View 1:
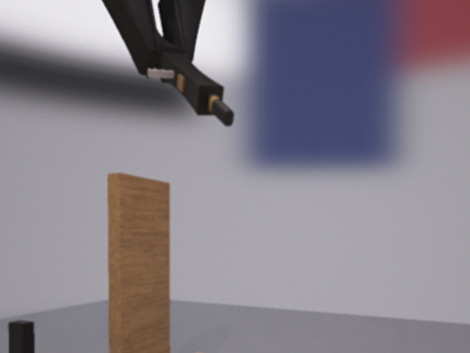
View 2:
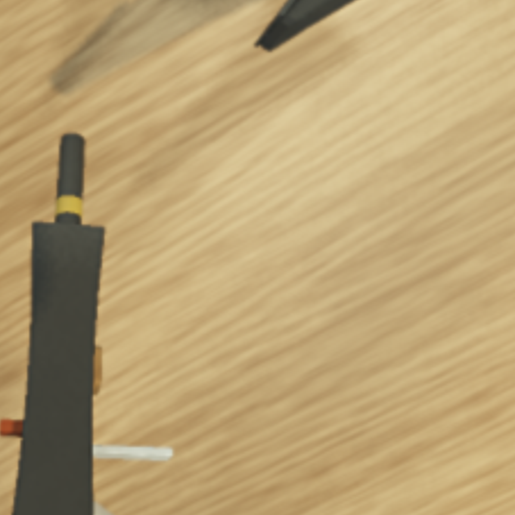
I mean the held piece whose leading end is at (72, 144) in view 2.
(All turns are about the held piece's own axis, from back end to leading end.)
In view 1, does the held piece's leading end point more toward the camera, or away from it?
Toward
